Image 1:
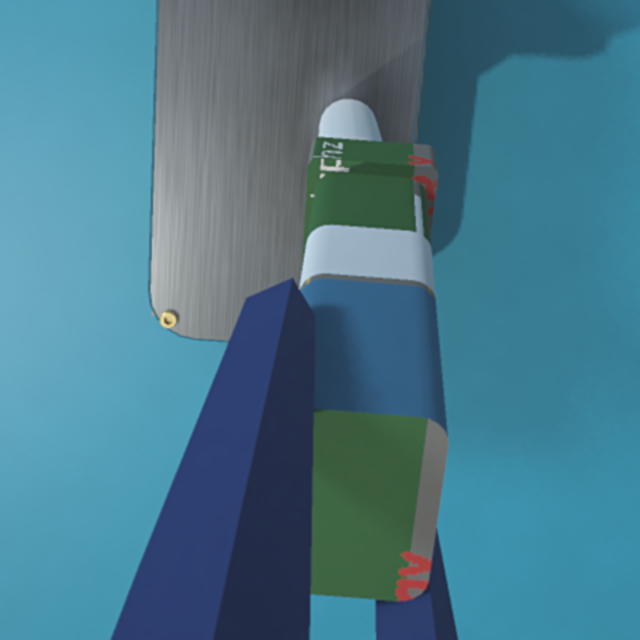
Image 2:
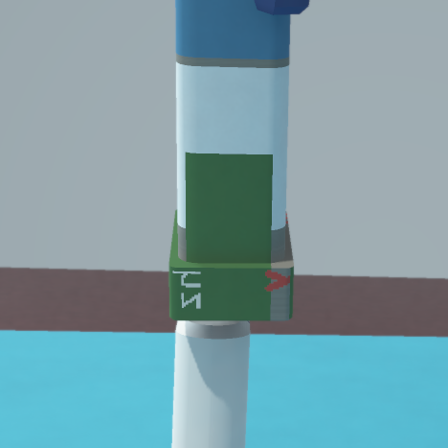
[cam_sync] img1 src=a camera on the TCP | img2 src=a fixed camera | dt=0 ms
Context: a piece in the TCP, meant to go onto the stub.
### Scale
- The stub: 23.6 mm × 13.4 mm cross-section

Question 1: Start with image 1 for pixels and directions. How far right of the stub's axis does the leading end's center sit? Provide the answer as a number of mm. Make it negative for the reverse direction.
2.8
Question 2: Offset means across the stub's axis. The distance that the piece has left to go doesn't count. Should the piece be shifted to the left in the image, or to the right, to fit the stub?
It should be shifted to the left.
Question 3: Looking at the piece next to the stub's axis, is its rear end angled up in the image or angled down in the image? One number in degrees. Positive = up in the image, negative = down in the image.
-11.7
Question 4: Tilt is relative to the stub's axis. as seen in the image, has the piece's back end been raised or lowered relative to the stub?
it's been lowered.
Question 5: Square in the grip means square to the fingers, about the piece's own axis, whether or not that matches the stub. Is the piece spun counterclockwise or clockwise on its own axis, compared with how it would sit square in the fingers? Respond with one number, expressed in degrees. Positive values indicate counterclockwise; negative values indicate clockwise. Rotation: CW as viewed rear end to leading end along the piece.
-30.2
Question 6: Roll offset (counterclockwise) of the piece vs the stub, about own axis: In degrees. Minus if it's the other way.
0.5
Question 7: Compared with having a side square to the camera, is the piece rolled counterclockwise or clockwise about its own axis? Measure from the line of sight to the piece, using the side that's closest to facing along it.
Clockwise
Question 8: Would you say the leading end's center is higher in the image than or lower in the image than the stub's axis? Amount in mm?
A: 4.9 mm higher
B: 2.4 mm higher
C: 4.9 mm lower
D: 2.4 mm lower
D
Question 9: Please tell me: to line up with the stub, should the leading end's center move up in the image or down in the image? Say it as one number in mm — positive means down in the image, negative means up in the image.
-2.4
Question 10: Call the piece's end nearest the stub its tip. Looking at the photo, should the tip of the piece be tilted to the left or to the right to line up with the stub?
To the left.
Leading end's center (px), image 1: [366, 222]
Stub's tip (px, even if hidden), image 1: [350, 202]
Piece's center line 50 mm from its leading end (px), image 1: [360, 389]
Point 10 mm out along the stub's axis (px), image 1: [351, 215]
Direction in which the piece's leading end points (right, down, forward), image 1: [0.04, -0.46, 0.89]
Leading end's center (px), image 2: [231, 287]
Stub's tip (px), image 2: [214, 314]
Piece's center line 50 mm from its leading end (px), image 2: [233, 11]
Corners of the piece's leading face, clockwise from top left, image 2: [176, 256], [285, 257], [293, 321], [169, 321]
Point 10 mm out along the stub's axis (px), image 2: [216, 261]
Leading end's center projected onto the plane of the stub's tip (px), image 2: [230, 317]
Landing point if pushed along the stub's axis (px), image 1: [365, 215]
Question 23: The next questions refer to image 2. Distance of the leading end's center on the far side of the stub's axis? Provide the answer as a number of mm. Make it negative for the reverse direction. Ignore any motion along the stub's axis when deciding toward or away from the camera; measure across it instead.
-2.2
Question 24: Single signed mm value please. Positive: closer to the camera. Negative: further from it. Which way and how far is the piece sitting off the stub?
2.2
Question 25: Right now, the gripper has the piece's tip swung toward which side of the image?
Right
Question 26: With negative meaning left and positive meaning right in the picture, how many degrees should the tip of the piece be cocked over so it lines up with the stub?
-1.9°
